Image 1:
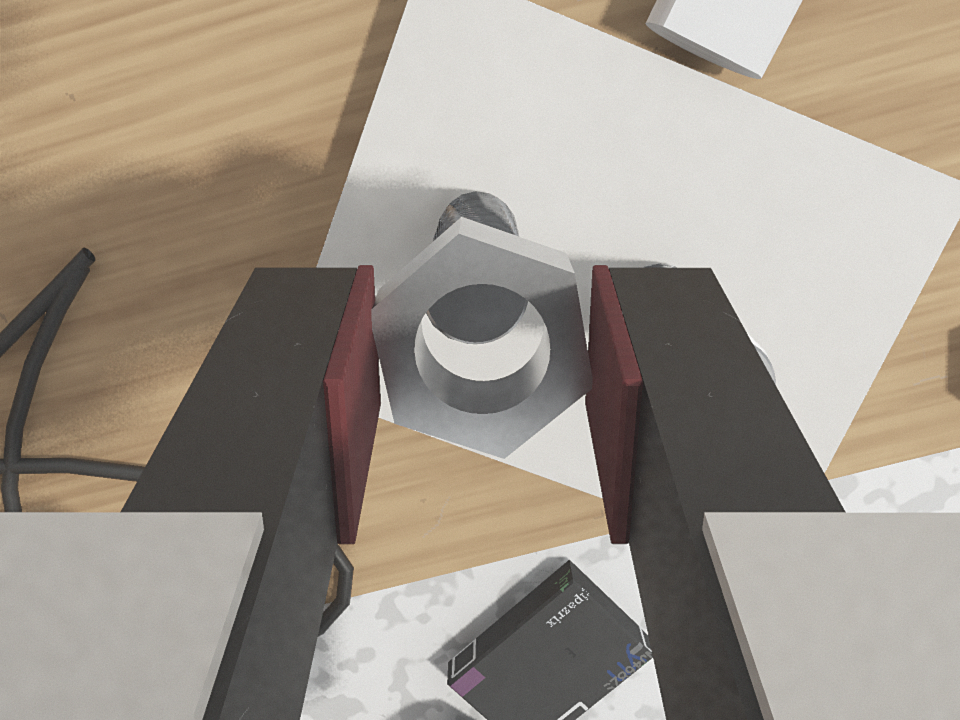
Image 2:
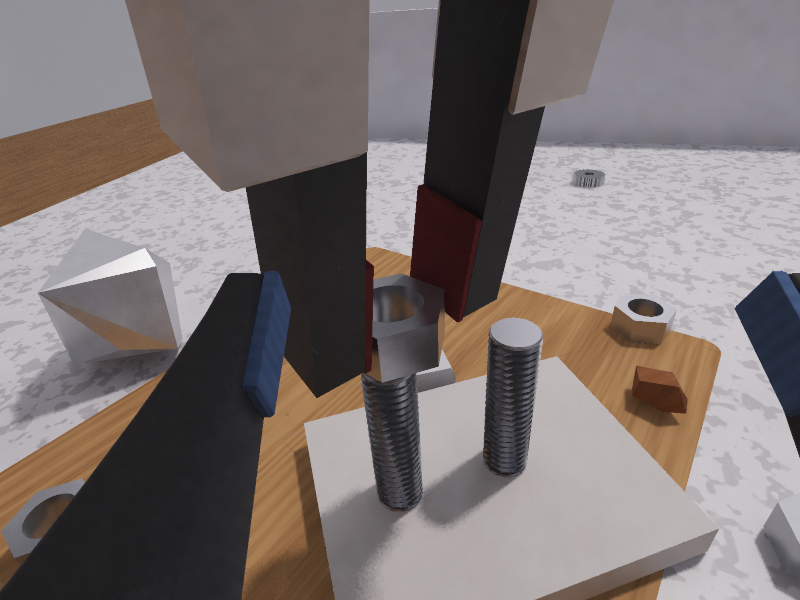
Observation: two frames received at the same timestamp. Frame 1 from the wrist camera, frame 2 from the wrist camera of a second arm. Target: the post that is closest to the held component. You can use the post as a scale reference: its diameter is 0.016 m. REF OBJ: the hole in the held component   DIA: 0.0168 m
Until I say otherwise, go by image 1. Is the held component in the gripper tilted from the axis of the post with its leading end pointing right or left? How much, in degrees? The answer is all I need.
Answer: 0°

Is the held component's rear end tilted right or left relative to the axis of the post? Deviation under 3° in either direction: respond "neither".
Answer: neither

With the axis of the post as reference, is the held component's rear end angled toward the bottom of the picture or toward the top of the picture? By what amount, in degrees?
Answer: 0°

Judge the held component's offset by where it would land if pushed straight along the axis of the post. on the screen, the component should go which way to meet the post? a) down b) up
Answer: b
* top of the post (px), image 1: [475, 293]
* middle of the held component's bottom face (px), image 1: [482, 322]
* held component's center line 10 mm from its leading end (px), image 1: [482, 342]
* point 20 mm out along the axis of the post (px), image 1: [474, 329]
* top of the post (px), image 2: [387, 363]
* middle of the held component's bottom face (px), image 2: [394, 345]
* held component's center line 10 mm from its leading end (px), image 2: [391, 314]
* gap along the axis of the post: 0.7 cm
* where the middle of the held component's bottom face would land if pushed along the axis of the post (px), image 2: [395, 366]
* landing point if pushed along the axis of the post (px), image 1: [482, 310]

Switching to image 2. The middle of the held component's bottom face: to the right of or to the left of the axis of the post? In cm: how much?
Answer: right, 0.2 cm

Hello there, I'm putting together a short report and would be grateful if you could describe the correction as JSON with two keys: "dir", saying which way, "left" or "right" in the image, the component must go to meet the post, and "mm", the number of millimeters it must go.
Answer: {"dir": "left", "mm": 2}

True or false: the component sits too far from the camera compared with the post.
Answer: False

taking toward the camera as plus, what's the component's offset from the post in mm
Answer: +1 mm
